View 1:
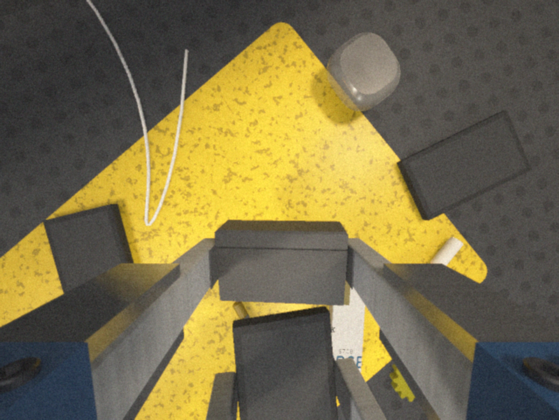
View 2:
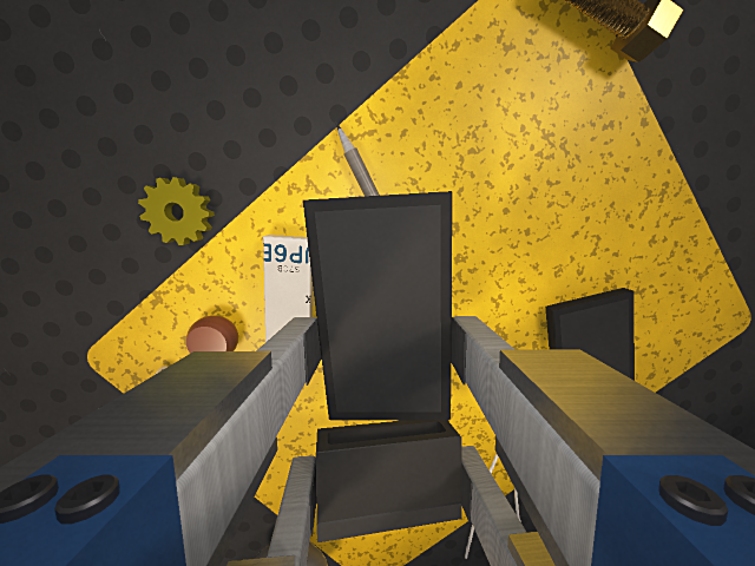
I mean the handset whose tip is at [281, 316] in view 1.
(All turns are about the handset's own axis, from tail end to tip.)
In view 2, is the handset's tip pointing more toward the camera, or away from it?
away
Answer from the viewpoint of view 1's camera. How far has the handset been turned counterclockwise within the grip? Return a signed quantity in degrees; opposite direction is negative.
+3
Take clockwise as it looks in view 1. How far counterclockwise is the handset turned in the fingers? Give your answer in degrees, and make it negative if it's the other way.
+3
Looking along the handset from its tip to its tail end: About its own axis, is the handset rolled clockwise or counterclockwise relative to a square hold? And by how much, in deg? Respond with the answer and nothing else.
3 degrees counterclockwise
